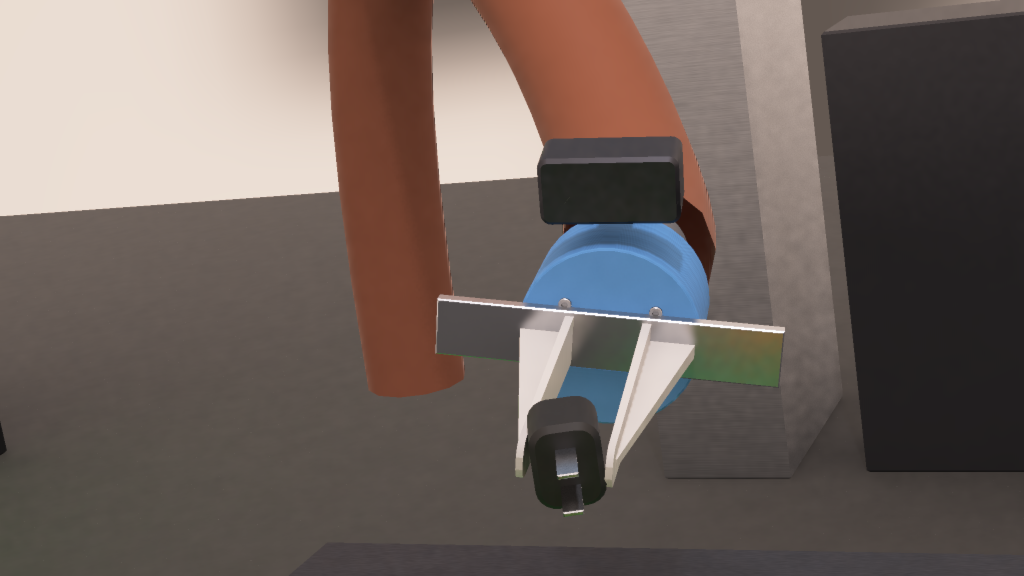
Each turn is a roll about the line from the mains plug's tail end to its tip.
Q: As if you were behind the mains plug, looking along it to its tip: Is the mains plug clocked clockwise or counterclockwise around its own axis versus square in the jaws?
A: Clockwise

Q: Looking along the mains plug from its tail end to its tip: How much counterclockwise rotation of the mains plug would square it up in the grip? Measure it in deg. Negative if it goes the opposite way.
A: 10

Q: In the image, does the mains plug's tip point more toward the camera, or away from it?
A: Toward

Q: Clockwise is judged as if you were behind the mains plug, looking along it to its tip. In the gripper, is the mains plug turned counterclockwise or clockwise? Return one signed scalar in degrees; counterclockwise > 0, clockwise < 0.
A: -10
